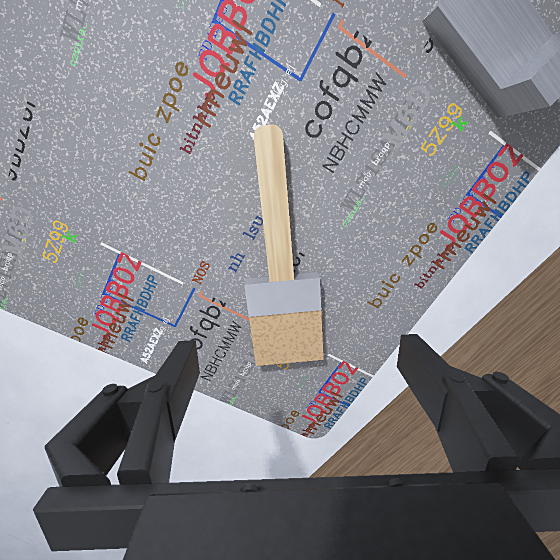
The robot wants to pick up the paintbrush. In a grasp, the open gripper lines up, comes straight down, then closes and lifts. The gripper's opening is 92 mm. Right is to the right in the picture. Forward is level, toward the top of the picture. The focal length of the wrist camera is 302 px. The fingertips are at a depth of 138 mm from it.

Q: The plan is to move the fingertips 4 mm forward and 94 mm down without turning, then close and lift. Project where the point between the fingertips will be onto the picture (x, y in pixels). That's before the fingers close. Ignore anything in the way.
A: [289, 276]

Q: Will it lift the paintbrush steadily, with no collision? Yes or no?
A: Yes

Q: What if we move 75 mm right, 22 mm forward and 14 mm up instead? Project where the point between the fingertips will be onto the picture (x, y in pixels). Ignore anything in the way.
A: [491, 323]

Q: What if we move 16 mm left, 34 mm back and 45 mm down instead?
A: [266, 358]

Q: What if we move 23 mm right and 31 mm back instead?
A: [344, 407]

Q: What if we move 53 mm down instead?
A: [291, 305]

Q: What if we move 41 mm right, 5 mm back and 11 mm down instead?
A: [377, 348]

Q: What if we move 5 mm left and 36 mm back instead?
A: [286, 416]

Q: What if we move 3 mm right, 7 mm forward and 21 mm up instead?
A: [311, 370]

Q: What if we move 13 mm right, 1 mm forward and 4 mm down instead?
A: [326, 348]
